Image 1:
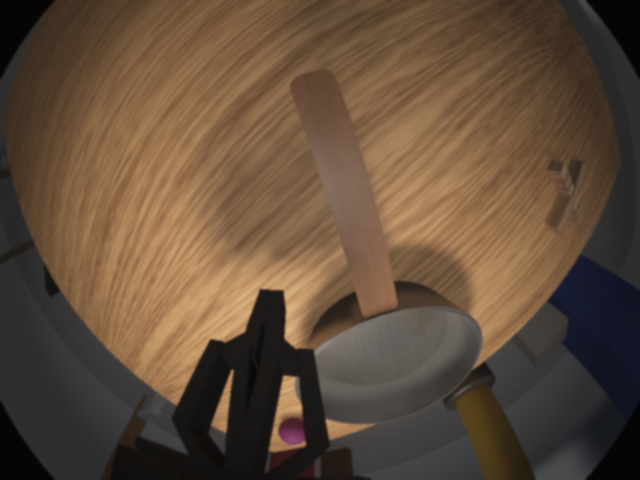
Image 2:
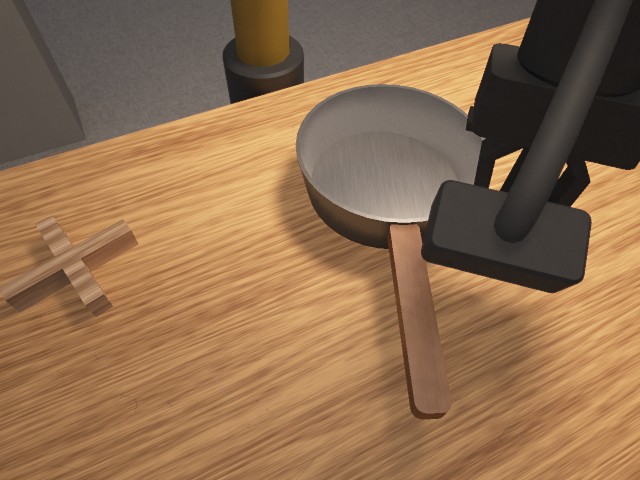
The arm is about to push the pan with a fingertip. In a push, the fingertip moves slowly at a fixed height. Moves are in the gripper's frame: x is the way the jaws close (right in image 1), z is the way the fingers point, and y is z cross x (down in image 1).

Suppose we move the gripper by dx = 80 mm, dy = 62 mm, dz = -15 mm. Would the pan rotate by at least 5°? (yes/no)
no
